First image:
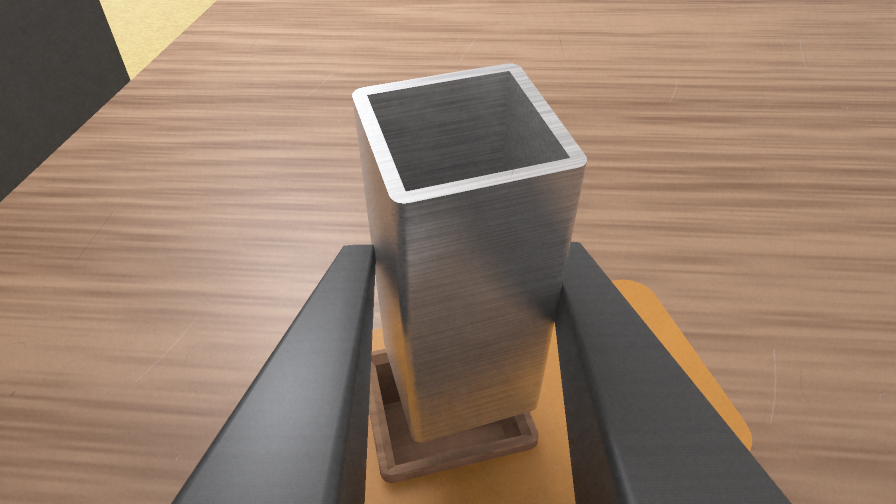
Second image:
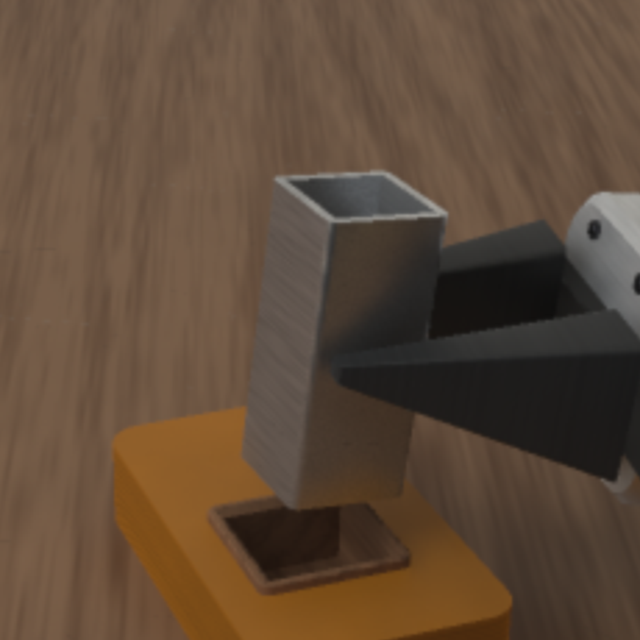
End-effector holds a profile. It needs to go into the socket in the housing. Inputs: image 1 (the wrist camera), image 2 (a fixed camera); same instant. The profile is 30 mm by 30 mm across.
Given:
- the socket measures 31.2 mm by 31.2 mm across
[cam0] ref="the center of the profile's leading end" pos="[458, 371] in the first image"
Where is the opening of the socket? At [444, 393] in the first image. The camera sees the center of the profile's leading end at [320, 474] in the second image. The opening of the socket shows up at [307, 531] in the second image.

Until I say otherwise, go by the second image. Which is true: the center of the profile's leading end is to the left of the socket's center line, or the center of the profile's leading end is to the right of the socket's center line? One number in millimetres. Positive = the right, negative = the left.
2.7
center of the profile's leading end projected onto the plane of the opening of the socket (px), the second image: [318, 521]
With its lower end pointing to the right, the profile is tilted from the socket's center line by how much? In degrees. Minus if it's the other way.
-6
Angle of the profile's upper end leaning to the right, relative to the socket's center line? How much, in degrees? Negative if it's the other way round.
6
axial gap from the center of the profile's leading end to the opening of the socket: 13.2 mm
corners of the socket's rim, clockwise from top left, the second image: [223, 511], [340, 488], [393, 551], [271, 576]
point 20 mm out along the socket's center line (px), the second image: [309, 459]
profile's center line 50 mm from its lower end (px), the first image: [461, 219]
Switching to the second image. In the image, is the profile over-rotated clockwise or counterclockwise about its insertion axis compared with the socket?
counterclockwise
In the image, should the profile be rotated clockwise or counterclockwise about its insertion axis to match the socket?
clockwise
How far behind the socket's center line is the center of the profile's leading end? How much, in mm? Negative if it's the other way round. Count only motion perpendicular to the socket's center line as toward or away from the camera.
4.5
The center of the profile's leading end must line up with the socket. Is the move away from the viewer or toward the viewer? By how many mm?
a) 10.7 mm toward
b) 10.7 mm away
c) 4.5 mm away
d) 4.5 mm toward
d
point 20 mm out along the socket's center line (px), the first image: [440, 341]
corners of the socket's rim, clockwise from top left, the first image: [374, 360], [485, 337], [521, 430], [394, 461]
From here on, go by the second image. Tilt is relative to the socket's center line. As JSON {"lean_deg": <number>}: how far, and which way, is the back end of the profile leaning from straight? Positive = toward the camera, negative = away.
{"lean_deg": -3}
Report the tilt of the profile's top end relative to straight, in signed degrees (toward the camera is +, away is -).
-3°
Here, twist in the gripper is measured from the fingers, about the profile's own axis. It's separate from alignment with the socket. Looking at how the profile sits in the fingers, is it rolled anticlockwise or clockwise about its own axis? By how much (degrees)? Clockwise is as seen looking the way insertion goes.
anticlockwise, 16 deg
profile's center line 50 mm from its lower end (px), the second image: [347, 281]
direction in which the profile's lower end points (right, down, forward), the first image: [0.00, 0.68, 0.73]
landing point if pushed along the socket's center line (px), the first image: [459, 404]
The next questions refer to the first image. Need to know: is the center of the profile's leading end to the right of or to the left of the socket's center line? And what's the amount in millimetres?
right, 3.8 mm
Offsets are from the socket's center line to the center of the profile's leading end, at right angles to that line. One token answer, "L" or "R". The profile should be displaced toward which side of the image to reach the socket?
L
